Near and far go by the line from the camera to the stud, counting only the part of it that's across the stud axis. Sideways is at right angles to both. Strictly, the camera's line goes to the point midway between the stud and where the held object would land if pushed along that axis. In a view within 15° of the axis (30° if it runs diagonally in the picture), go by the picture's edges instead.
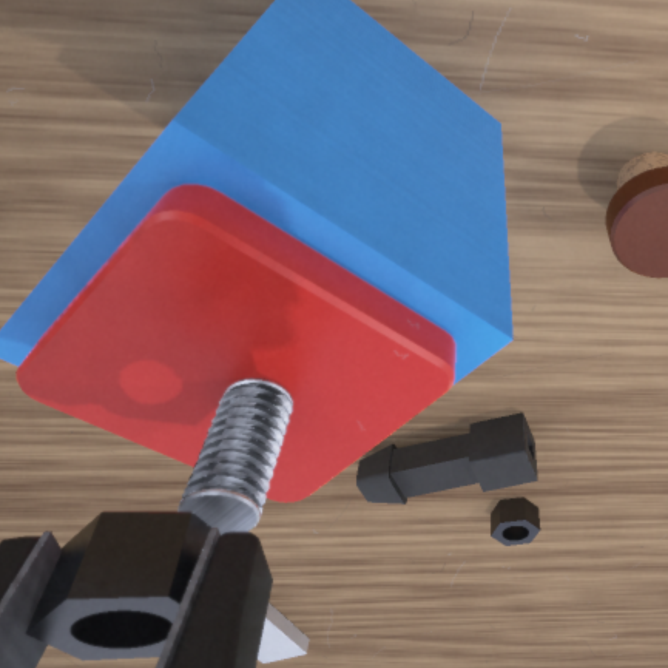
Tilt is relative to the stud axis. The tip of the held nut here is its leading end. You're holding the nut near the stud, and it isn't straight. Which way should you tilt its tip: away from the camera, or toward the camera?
away
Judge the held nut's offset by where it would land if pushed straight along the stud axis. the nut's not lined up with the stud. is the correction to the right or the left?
to the right
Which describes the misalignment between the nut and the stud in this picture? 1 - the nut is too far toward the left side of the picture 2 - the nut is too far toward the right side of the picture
1
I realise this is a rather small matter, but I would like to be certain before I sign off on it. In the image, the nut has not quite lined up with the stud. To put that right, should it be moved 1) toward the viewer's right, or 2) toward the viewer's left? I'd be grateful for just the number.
1
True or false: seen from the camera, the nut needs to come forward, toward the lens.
True
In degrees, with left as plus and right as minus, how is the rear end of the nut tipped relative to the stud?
-5°
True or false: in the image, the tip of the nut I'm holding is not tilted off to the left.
False
